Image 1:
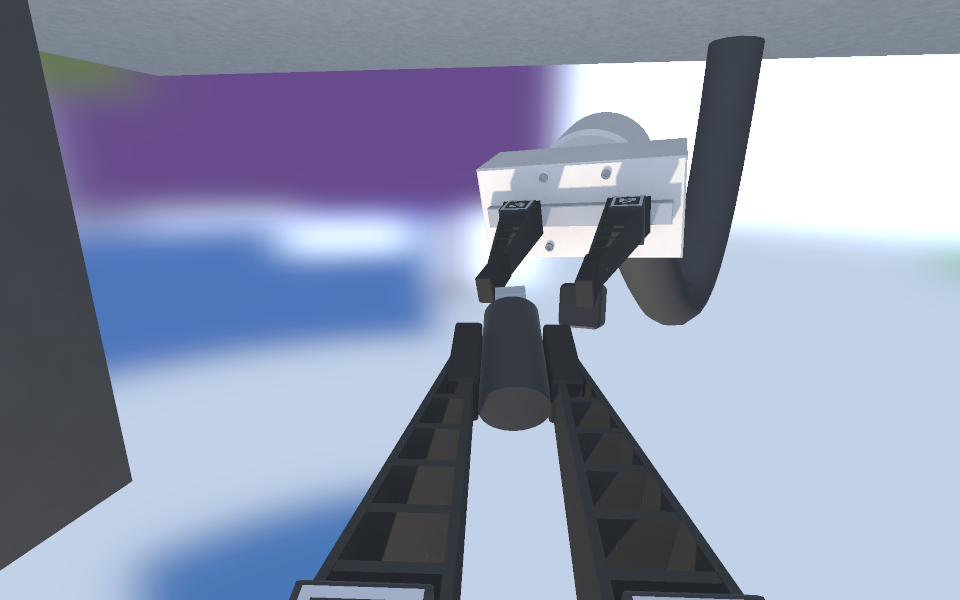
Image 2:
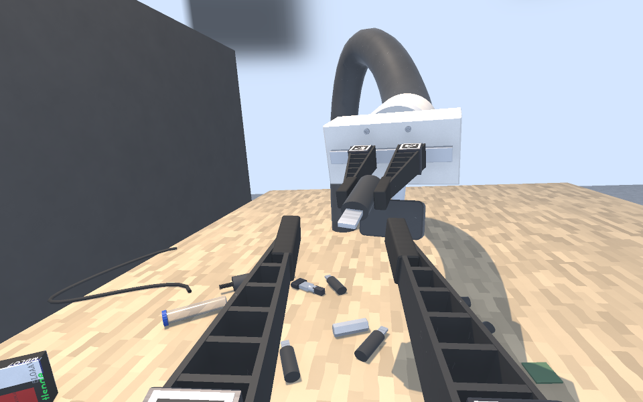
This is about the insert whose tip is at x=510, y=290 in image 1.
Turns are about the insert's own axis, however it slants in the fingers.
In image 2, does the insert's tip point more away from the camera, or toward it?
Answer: toward

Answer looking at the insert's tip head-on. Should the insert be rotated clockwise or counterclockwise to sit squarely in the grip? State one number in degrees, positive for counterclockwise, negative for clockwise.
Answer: 6
